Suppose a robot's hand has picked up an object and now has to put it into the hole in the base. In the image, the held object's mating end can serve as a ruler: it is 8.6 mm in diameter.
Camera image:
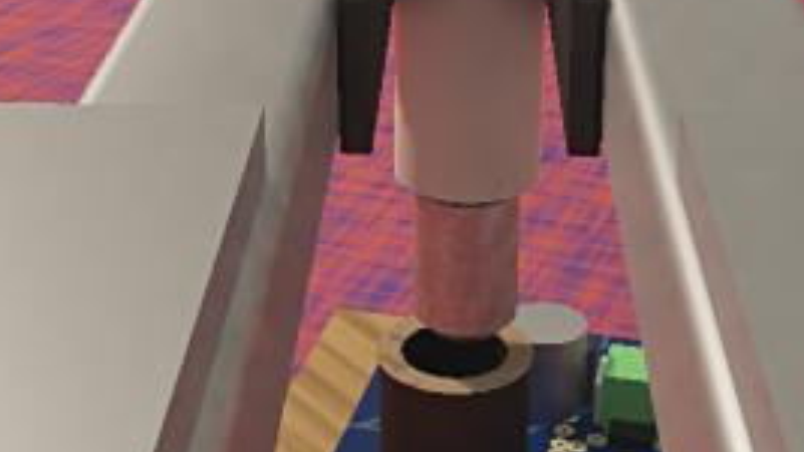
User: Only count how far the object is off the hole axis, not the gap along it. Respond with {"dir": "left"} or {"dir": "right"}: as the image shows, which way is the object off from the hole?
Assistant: {"dir": "right"}
